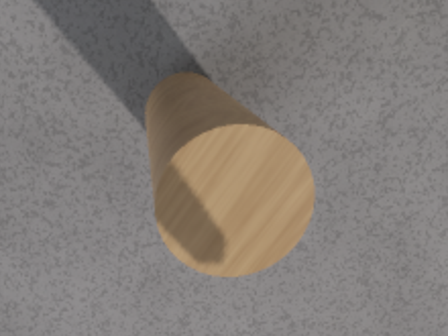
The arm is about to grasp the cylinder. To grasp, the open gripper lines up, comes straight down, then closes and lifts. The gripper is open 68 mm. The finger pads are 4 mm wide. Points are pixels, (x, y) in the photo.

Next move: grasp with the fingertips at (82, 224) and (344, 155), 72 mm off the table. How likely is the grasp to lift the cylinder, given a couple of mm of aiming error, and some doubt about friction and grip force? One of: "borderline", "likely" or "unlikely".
borderline
